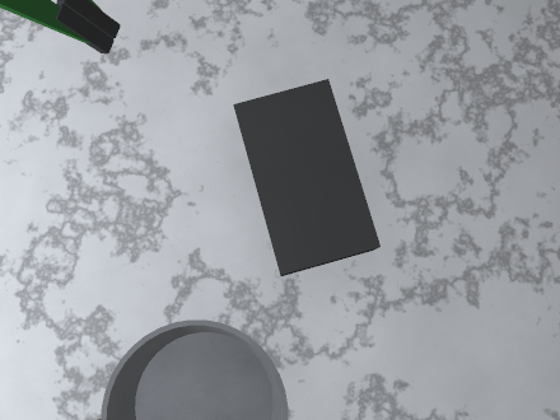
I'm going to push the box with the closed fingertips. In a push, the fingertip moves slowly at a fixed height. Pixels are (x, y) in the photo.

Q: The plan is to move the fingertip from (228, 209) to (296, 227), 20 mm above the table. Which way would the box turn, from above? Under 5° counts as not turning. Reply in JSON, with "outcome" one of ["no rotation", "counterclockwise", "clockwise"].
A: {"outcome": "counterclockwise"}

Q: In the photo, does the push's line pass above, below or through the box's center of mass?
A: Below it

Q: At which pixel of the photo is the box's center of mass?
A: (304, 178)
